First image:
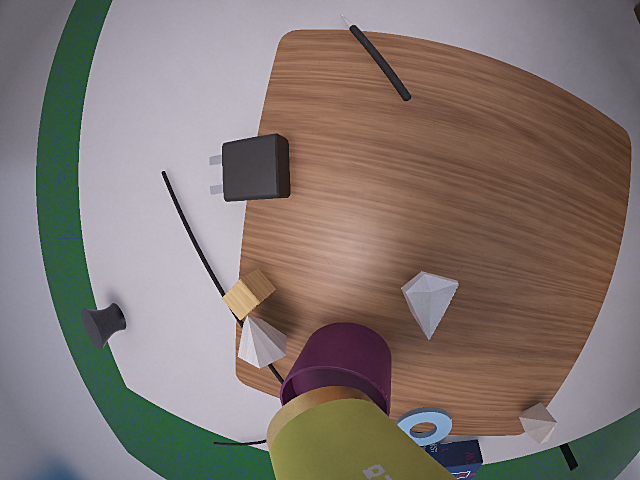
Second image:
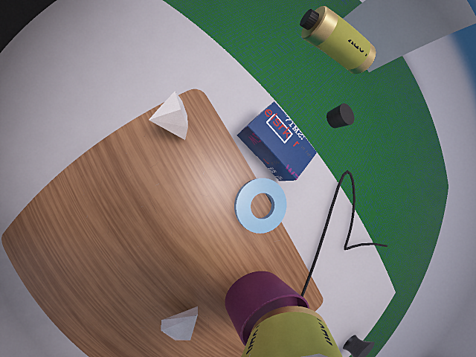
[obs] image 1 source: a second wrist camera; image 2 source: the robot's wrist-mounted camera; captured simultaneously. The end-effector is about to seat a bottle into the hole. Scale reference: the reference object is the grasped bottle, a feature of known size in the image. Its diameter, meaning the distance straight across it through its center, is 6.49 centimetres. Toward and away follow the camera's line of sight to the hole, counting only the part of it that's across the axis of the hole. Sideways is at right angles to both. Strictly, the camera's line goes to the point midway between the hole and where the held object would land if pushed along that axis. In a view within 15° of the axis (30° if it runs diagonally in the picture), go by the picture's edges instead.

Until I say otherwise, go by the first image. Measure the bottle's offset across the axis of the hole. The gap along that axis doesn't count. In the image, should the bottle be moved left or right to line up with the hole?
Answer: Right

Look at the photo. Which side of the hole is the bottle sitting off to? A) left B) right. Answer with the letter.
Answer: A

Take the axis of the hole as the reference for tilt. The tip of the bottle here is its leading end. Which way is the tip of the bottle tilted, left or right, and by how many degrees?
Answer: Left, 30 degrees

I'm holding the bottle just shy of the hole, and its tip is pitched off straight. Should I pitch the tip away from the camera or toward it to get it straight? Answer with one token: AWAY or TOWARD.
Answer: TOWARD
